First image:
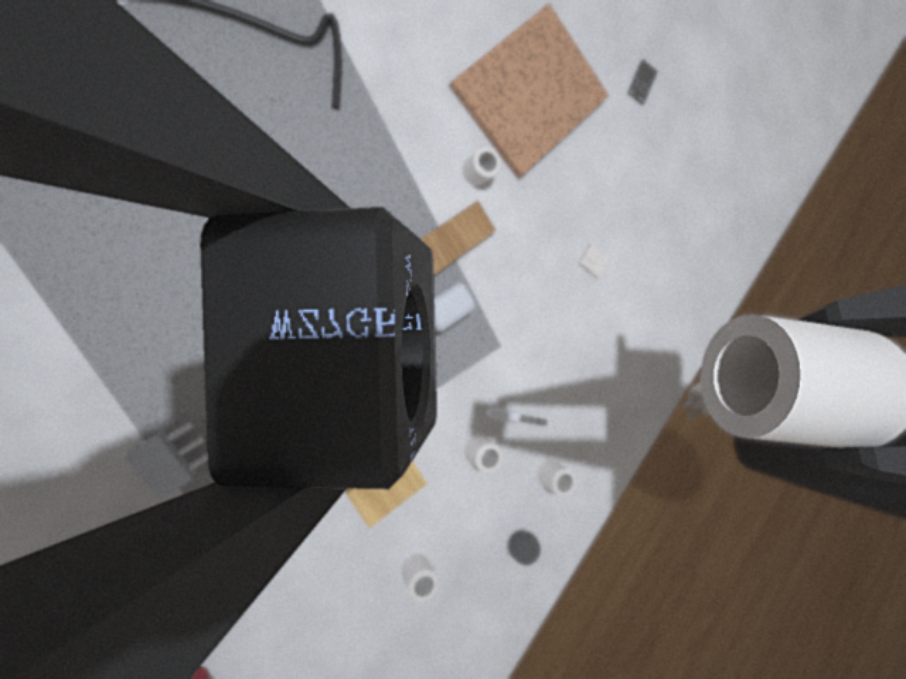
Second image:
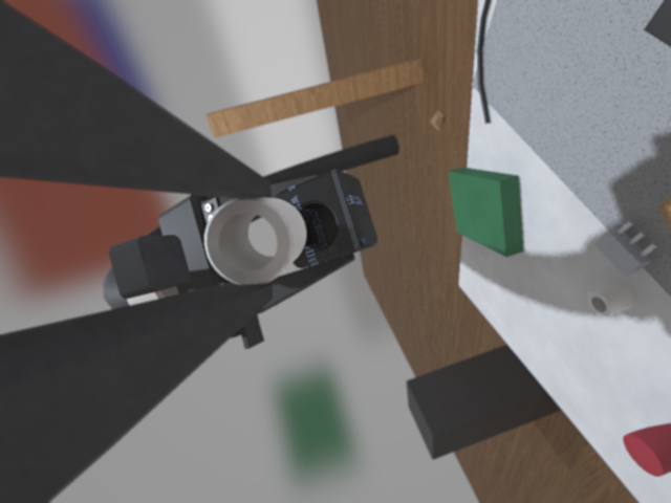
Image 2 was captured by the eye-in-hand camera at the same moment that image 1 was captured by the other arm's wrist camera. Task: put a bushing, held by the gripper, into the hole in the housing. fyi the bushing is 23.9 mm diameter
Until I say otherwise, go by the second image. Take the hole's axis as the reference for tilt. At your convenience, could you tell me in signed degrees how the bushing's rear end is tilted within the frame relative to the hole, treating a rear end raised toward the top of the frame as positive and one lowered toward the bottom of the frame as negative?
-4°
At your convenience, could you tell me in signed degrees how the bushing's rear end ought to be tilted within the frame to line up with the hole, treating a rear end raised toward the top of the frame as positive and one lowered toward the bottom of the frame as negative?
+4°
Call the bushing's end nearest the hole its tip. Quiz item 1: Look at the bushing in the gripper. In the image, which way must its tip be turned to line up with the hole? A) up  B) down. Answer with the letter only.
B
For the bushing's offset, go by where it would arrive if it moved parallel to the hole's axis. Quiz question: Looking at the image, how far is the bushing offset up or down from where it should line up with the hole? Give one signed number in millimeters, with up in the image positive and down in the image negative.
-2.3 mm
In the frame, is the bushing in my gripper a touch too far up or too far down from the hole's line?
down
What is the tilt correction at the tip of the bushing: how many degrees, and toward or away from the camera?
18° toward the camera
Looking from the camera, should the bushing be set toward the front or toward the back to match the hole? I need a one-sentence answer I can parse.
It should be set toward the back.
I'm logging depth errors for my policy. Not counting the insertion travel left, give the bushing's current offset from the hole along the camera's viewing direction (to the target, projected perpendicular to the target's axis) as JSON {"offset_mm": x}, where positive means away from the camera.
{"offset_mm": -12.3}
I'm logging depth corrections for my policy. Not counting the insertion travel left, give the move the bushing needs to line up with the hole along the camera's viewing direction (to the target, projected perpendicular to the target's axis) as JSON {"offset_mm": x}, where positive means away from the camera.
{"offset_mm": 12.3}
